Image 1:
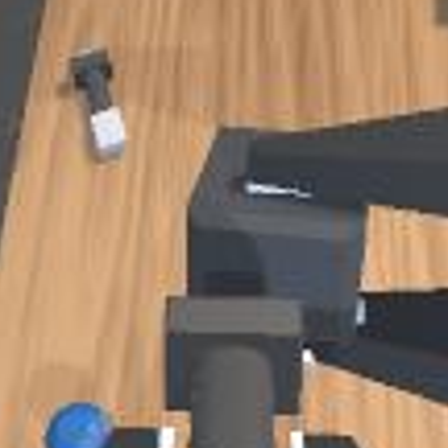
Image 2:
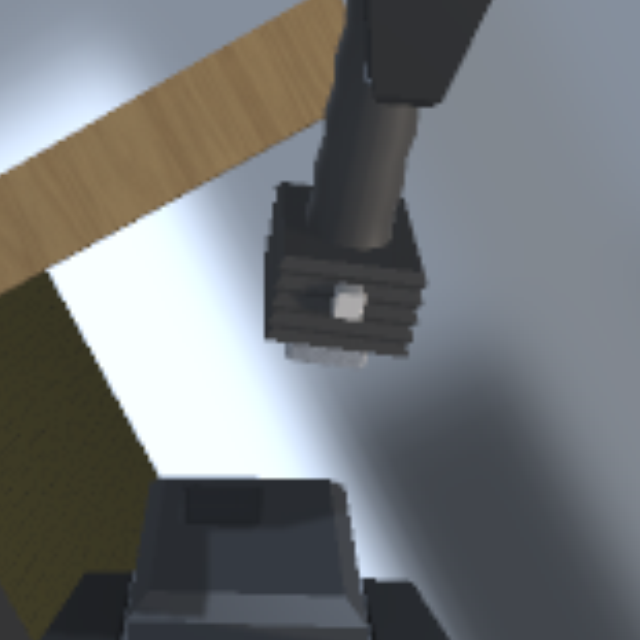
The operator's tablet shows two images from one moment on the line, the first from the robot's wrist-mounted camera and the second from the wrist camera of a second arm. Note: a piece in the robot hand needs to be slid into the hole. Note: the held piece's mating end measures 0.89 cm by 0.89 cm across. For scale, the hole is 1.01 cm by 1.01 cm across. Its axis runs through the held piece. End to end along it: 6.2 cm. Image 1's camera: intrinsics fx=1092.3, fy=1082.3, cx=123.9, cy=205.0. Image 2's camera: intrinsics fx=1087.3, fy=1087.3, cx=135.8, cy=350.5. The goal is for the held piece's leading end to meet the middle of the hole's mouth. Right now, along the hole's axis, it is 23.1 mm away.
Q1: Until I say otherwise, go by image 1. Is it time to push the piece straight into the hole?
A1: Not yet. Swing the piece's rear end 7.4° left and 9.8° away from the camera, pivoting on its tip. Move the piece 1.3 mm left and 12.1 mm away from the camera. Then push it straight in.
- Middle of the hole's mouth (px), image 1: (233, 294)
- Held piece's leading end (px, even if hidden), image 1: (233, 322)
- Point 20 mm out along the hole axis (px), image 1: (212, 363)
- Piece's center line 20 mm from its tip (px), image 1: (232, 393)
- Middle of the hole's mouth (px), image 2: (221, 503)
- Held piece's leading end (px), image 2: (322, 344)
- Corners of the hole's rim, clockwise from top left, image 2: (183, 482), (261, 483), (262, 525), (178, 523)
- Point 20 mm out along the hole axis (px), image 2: (220, 355)
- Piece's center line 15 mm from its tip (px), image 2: (348, 224)
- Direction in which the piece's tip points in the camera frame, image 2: [-0.09, 0.84, 0.54]
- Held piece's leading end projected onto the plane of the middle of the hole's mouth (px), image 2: (316, 522)
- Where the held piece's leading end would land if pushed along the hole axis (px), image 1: (256, 243)
